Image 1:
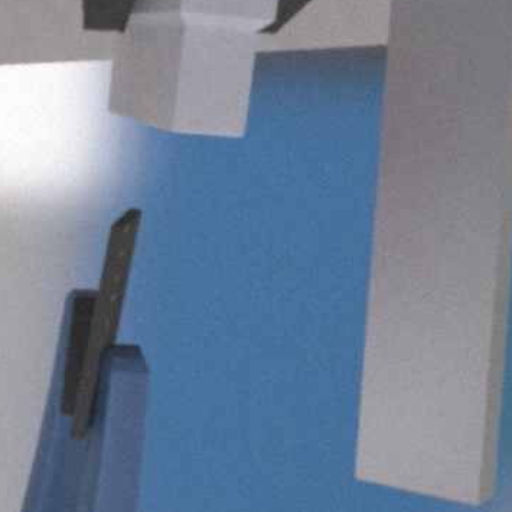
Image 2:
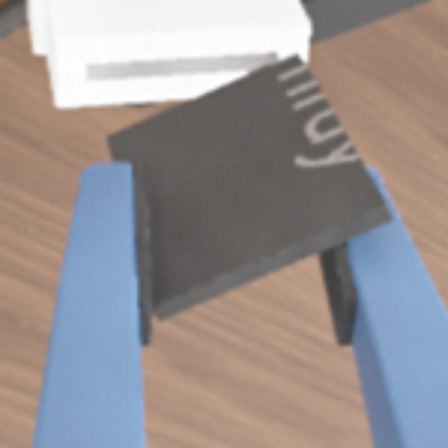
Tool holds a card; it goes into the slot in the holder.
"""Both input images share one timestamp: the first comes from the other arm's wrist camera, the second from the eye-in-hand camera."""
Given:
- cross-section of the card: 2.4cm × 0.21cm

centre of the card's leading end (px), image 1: (127, 216)
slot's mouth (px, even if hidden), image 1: (168, 123)
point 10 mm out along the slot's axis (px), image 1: (161, 190)
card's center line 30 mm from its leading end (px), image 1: (90, 403)
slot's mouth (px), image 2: (182, 66)
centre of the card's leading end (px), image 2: (204, 99)
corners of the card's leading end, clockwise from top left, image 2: (105, 135), (297, 49), (303, 64), (112, 149)
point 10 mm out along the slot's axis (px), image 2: (197, 111)
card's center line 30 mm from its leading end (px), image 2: (266, 252)
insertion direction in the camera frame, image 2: [-0.12, -0.53, 0.84]
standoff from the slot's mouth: 14 mm
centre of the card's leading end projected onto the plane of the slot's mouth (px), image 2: (181, 35)
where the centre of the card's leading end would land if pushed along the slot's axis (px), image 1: (138, 121)

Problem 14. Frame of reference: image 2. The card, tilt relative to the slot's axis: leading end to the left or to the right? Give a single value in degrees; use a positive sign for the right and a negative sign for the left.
-2

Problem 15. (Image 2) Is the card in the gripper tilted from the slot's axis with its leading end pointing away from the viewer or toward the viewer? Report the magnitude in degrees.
away, 5°

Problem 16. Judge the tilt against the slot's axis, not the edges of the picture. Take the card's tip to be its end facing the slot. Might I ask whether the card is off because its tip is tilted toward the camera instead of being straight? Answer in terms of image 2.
No

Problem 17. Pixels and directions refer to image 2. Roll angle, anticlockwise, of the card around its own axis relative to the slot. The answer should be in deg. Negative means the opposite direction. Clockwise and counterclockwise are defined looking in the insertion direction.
23

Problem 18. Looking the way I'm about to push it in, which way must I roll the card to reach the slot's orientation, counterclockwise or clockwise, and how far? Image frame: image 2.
Clockwise, 23°.

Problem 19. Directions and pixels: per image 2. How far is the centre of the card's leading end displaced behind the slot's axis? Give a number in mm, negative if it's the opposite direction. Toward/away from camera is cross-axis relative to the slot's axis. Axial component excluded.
-4

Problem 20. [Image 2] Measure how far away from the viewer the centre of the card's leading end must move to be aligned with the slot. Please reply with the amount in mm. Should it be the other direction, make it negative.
4

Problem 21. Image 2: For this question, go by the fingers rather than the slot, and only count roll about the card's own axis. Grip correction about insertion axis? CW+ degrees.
+24°

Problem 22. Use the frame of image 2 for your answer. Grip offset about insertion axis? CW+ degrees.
-24°
